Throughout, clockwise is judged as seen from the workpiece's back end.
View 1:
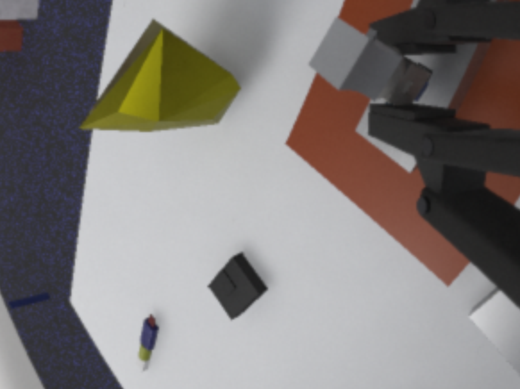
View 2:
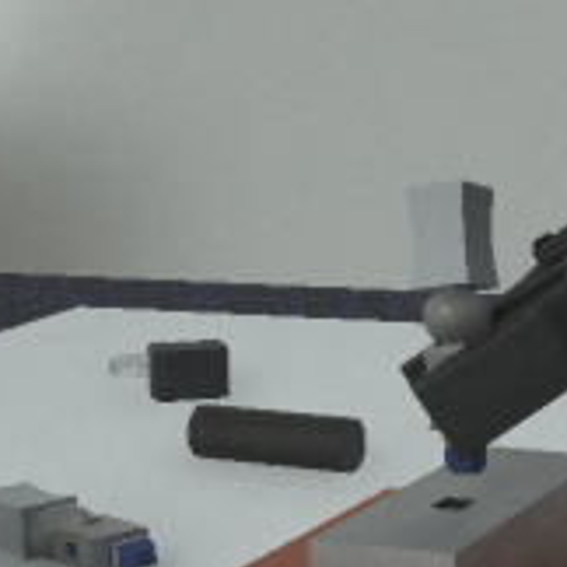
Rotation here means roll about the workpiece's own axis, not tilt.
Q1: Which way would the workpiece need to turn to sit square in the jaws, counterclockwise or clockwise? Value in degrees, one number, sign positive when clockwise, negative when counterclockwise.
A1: -31

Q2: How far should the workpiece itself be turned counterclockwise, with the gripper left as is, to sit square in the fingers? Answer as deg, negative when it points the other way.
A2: 31
